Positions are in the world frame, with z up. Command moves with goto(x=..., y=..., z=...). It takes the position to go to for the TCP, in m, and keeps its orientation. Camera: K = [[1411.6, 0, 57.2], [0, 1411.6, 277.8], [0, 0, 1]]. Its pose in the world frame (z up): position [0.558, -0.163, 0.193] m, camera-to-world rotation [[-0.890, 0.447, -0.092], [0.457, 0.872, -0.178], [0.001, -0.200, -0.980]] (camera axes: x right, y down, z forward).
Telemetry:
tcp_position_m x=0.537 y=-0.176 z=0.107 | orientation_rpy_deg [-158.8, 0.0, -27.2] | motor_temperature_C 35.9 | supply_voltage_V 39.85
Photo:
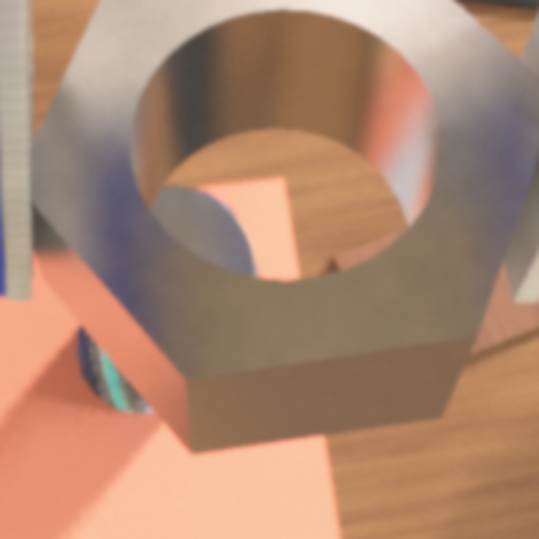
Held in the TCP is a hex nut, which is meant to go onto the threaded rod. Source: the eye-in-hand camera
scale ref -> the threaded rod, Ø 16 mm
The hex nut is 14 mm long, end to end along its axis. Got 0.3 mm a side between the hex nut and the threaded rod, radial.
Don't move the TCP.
goto(x=0.537, y=-0.176, z=0.107)
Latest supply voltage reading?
39.85 V
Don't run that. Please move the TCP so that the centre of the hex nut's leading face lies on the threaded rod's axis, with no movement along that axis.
goto(x=0.537, y=-0.183, z=0.107)
